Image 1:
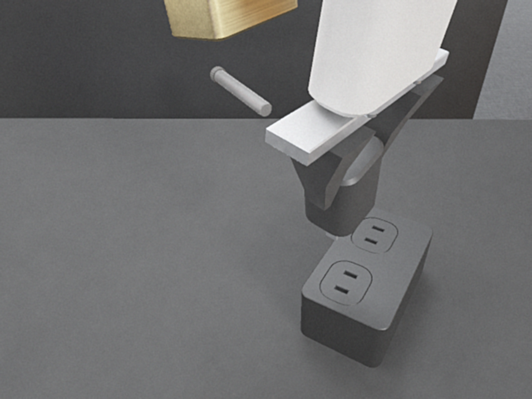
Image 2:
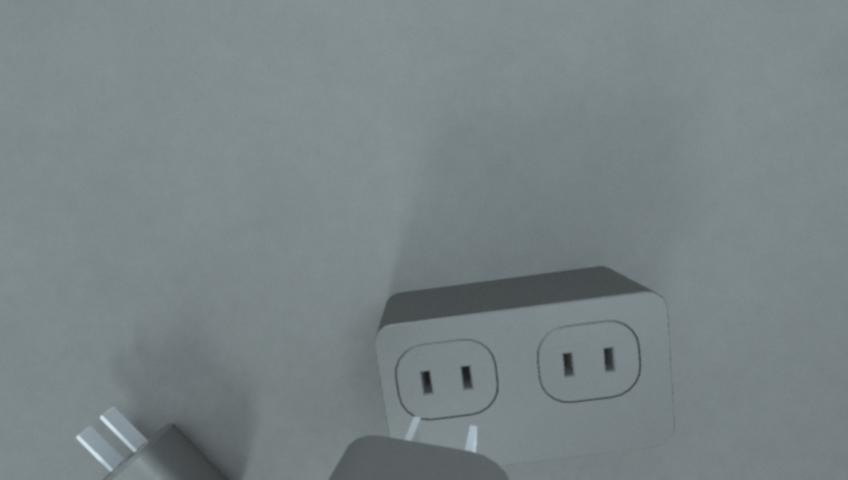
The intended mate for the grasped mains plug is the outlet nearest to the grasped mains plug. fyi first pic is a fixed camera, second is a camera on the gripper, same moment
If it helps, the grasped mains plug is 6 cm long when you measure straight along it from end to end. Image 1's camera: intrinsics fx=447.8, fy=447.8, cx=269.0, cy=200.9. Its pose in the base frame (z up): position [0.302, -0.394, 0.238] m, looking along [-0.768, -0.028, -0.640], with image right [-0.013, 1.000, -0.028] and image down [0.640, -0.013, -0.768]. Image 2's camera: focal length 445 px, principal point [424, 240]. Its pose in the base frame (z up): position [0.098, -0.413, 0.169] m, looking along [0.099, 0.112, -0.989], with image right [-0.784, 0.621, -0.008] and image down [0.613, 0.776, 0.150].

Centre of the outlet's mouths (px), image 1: [346, 281]
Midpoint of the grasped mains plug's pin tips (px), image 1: [338, 229]
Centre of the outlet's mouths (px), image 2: [446, 380]
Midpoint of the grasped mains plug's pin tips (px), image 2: [445, 432]
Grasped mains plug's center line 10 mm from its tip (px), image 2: [435, 464]
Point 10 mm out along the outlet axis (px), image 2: [448, 396]
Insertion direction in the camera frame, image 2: [0.01, -0.15, 0.99]
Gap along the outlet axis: 39.3 mm
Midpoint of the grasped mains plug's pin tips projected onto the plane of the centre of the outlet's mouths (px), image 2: [440, 359]
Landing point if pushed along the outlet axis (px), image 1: [333, 278]
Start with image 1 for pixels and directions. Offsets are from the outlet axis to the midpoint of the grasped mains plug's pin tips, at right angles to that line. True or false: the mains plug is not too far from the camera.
False
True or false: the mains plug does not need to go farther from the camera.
True
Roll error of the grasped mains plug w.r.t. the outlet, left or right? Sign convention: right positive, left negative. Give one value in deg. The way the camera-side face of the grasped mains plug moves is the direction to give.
-8.9
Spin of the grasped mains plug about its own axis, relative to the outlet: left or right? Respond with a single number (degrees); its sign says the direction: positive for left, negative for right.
8.9
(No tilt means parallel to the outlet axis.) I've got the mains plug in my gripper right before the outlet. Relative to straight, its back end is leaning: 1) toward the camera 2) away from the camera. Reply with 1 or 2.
1
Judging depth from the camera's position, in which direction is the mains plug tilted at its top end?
Toward the camera's position
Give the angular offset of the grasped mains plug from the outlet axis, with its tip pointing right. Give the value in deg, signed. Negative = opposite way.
0.9
